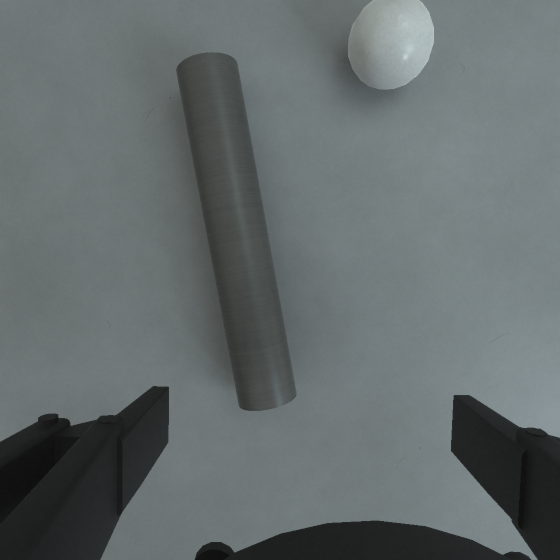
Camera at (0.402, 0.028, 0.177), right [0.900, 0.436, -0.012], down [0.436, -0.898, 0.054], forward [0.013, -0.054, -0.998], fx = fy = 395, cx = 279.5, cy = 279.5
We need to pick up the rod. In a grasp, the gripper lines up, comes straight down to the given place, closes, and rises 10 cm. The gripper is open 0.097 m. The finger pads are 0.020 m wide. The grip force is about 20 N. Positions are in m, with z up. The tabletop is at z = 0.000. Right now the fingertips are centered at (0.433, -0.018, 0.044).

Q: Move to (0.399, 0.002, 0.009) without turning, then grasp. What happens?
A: It's held firmly, and lifts cleanly.
